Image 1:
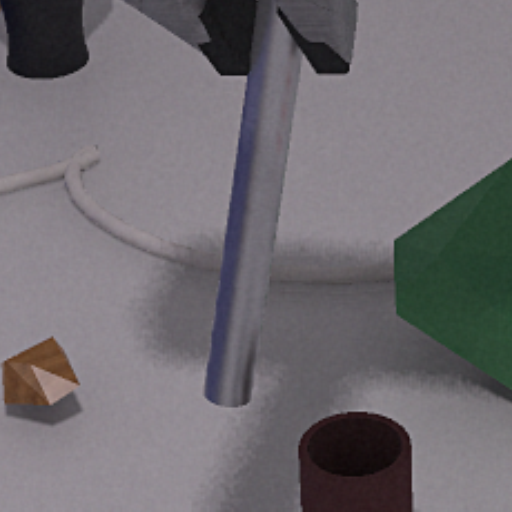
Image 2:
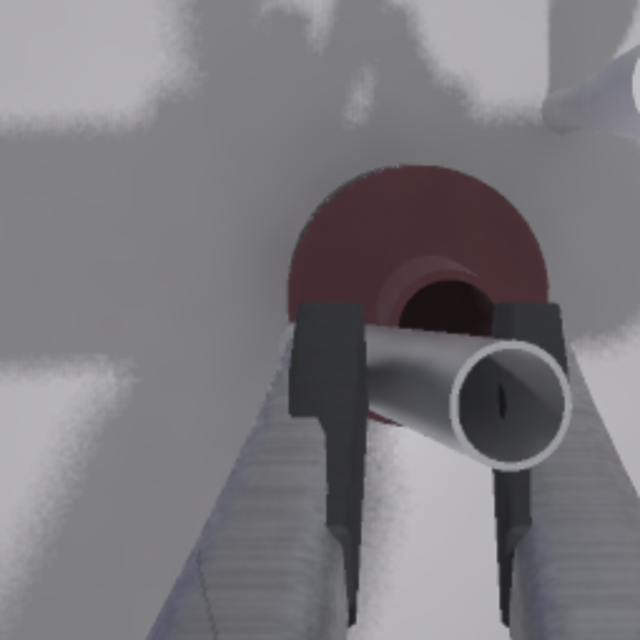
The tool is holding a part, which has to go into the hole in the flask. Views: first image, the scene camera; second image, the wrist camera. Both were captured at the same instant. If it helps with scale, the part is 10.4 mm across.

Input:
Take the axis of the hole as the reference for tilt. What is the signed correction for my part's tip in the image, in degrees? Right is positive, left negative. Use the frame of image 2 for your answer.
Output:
8.3°
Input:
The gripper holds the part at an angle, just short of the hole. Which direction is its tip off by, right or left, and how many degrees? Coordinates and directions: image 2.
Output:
Left, 8.3 degrees
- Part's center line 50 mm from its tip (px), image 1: (257,184)
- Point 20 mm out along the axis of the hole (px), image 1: (352,368)
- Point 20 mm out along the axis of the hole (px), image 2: (464,348)
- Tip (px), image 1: (227,393)
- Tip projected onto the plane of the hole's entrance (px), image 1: (230,432)
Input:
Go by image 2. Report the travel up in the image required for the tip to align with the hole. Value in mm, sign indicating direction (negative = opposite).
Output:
1
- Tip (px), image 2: (307,347)
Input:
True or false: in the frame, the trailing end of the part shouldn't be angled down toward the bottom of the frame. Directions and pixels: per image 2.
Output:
False
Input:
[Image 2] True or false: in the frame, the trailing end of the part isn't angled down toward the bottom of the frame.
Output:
True
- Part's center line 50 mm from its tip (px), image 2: (360,362)
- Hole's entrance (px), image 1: (354,446)
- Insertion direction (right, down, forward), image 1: [0.01, 0.90, 0.44]
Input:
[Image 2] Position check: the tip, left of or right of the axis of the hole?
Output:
Left
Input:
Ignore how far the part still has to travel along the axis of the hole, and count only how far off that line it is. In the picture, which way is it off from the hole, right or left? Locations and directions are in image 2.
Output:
left
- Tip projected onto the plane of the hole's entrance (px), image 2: (307,338)
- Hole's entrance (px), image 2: (449,331)
